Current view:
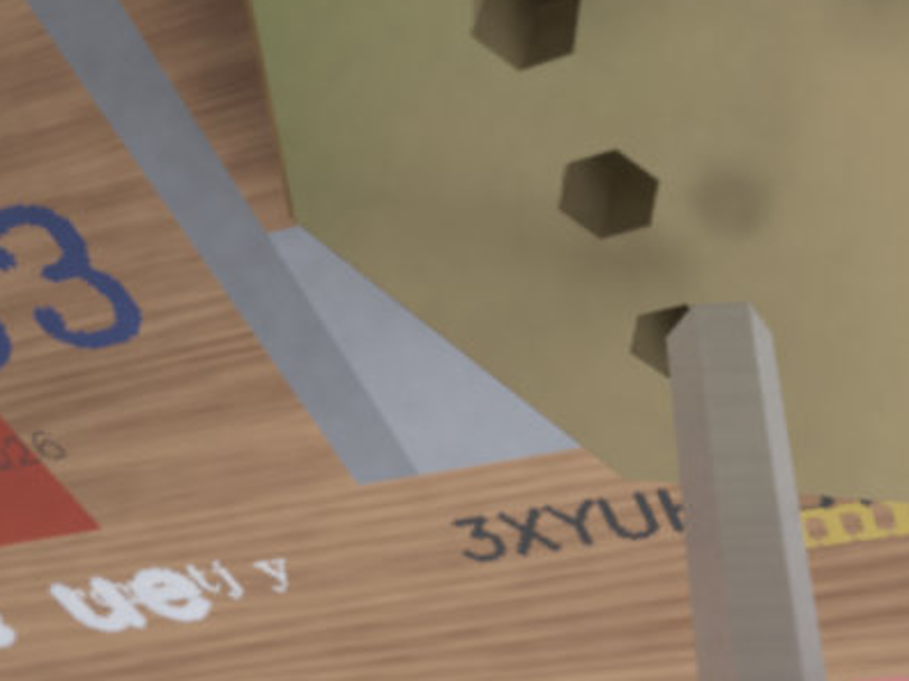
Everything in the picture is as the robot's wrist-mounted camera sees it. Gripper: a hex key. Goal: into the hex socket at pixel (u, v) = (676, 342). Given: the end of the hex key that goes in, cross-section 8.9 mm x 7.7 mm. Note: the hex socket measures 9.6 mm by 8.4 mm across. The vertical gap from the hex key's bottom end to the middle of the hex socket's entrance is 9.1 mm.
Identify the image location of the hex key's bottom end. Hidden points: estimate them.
(718, 331)
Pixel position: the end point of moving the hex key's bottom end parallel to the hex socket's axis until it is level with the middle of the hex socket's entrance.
(723, 265)
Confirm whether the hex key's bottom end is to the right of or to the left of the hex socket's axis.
Right
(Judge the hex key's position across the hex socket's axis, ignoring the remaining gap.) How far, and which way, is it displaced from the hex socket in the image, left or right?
3.7 mm right
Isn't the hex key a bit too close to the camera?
Yes
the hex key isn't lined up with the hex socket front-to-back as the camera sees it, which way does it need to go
back, away from the camera
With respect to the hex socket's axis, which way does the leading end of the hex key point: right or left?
Left
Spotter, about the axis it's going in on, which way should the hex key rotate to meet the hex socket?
Counterclockwise
